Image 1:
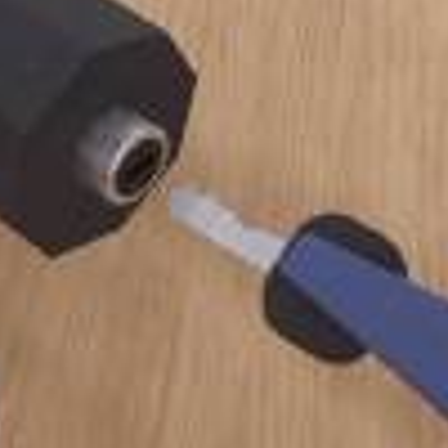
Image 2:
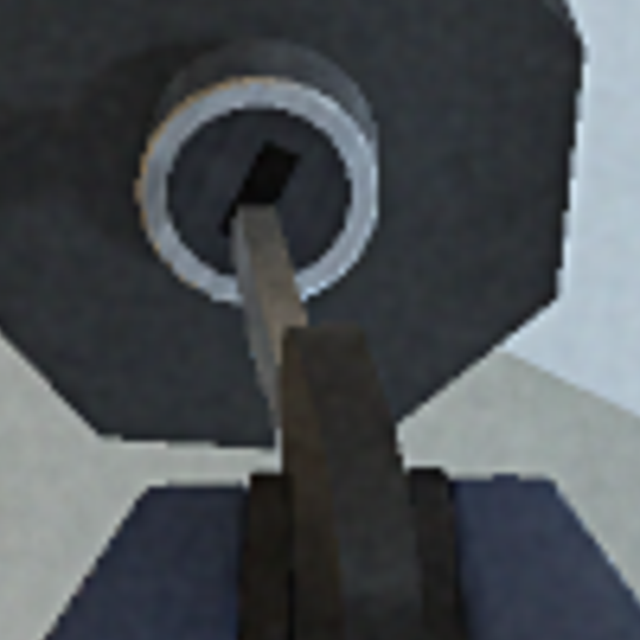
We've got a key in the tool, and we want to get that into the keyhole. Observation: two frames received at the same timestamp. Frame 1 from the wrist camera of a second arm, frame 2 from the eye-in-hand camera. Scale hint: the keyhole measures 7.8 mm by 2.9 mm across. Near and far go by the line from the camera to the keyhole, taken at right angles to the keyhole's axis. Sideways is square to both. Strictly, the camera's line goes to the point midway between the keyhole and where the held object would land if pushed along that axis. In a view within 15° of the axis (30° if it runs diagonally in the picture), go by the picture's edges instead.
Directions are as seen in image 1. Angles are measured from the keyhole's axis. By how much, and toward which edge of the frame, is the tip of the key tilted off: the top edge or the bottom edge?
3.6° toward the bottom edge
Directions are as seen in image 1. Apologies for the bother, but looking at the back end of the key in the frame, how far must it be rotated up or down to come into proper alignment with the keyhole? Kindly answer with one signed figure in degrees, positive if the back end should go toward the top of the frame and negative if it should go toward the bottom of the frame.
-3.6°
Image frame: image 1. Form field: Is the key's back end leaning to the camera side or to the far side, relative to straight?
The back end leans 8.0° to the camera side.
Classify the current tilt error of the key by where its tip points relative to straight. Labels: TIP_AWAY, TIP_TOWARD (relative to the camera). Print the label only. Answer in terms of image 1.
TIP_AWAY
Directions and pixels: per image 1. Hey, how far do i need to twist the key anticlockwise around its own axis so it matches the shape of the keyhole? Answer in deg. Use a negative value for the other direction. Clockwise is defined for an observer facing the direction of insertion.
-28.4
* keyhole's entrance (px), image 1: [139, 167]
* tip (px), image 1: [173, 195]
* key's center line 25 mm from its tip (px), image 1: [265, 247]
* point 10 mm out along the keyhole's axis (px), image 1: [174, 191]
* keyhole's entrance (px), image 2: [258, 194]
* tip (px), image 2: [251, 240]
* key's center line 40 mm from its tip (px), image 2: [340, 578]
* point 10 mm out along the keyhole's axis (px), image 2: [254, 247]
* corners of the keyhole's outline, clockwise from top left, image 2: [265, 139], [301, 157], [251, 248], [216, 231]
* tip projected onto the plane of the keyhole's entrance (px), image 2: [256, 186]
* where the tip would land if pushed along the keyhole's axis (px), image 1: [137, 170]
